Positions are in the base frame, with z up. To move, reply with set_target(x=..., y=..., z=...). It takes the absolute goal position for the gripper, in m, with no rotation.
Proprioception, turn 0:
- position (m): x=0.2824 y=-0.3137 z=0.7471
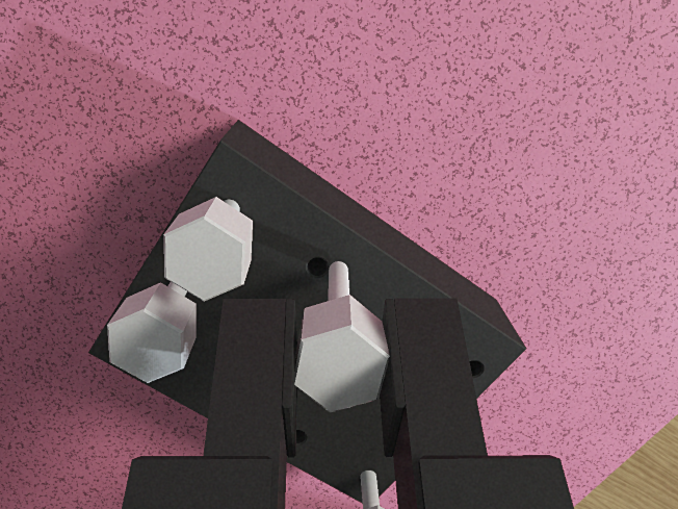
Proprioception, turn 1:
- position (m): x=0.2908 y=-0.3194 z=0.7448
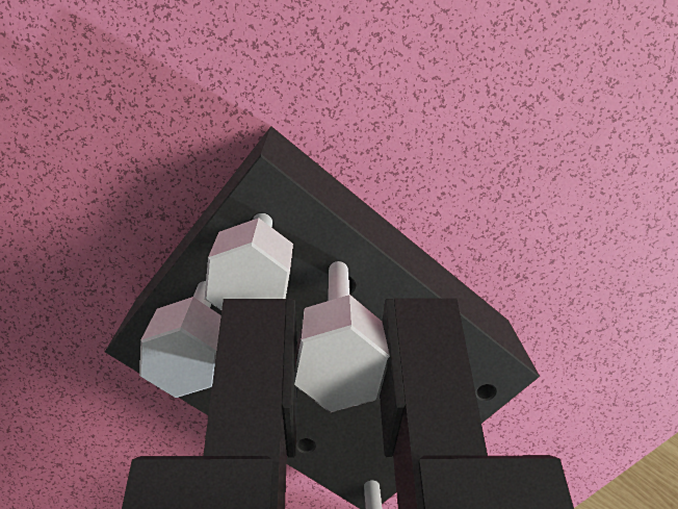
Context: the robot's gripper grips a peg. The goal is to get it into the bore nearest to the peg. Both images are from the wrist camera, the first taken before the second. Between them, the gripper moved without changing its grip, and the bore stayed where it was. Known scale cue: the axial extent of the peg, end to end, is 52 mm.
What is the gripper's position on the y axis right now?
-0.3194
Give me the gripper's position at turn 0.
x=0.2824 y=-0.3137 z=0.7471
